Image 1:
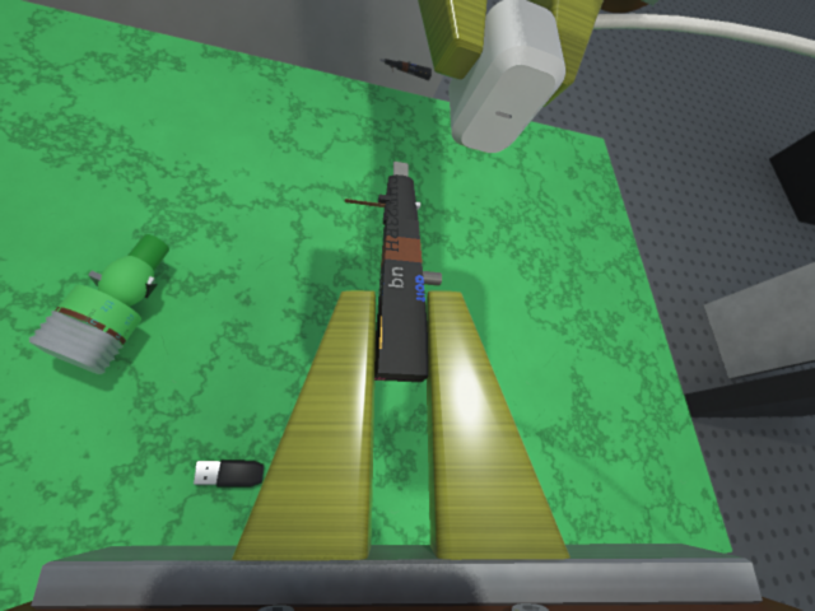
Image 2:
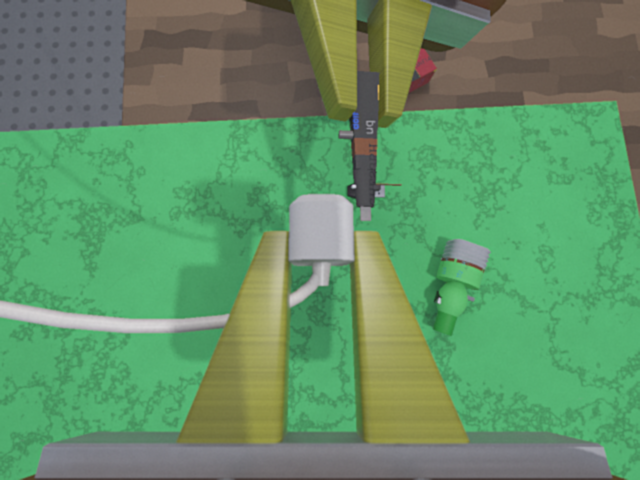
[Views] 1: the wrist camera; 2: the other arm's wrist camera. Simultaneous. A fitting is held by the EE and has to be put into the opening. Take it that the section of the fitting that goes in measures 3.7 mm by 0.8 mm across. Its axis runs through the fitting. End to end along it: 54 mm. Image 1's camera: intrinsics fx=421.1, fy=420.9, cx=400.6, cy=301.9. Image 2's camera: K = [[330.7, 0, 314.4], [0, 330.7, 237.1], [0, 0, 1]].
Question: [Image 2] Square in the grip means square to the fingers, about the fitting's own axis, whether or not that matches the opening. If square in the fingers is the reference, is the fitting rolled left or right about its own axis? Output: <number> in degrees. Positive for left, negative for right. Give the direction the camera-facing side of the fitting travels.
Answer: +11.9

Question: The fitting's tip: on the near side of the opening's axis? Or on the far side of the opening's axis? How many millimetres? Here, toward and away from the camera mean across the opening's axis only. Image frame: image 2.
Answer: far side, 23.1 mm

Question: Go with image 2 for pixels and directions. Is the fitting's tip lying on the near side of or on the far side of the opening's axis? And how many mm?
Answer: far side, 23.1 mm

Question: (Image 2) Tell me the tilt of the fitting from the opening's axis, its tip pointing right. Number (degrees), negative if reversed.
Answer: 0.0

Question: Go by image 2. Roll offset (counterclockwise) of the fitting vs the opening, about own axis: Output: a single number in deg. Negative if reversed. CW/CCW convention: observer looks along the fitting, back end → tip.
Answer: +6.8
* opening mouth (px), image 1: (503, 115)
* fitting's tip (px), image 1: (400, 163)
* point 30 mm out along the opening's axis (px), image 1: (518, 234)
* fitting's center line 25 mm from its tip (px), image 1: (400, 251)
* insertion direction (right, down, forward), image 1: [0.00, -0.92, 0.38]
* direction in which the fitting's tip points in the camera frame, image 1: [0.00, -0.92, 0.38]
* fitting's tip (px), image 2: (365, 220)
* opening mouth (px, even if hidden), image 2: (321, 206)
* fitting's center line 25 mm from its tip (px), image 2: (364, 151)
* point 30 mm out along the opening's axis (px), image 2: (320, 106)
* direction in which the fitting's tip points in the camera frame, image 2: [0.00, 0.99, -0.15]
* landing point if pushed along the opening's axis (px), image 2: (365, 221)
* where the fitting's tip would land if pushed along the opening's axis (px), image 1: (400, 163)
